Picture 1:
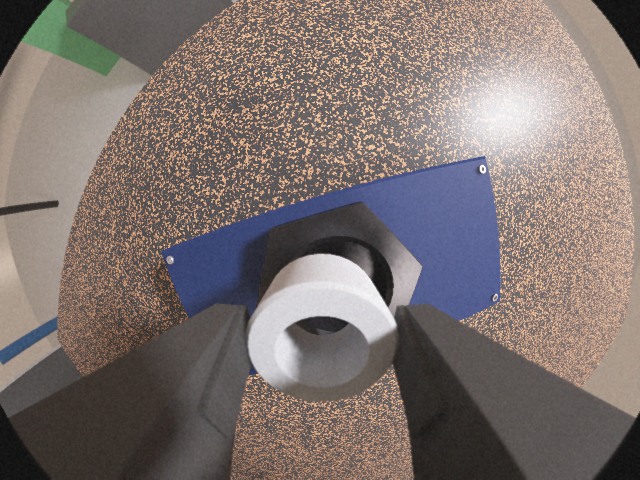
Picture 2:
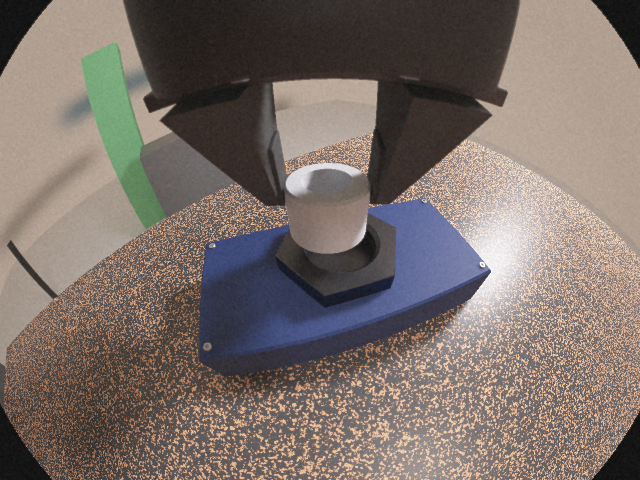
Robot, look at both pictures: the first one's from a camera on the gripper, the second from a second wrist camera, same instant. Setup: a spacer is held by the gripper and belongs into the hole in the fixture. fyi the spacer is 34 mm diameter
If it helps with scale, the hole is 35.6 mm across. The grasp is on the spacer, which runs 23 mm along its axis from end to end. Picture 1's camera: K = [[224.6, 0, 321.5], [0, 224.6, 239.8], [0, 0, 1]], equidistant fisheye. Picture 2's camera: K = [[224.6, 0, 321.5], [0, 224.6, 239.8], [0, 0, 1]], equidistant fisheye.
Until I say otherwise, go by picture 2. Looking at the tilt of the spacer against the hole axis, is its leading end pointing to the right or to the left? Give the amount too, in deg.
left, 0.7°
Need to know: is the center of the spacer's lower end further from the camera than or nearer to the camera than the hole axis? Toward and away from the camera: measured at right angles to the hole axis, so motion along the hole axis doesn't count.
nearer
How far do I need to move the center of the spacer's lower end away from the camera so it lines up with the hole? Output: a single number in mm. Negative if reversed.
1
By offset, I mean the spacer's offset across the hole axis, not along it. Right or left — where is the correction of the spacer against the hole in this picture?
Right
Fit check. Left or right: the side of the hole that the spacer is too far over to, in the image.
Left
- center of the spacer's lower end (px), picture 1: (321, 307)
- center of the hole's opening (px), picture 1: (338, 292)
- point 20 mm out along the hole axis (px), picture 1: (342, 322)
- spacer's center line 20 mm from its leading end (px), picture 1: (321, 346)
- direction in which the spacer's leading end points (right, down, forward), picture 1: [0.00, -0.17, 0.99]
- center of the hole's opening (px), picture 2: (339, 240)
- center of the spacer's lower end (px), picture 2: (327, 226)
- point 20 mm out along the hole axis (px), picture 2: (340, 206)
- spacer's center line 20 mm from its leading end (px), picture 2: (327, 187)
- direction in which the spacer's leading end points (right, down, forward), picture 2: [0.03, 0.72, 0.69]
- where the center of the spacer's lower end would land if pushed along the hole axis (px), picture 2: (328, 241)
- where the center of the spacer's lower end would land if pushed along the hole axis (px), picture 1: (322, 294)
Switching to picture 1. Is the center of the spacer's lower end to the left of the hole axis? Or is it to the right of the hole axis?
left
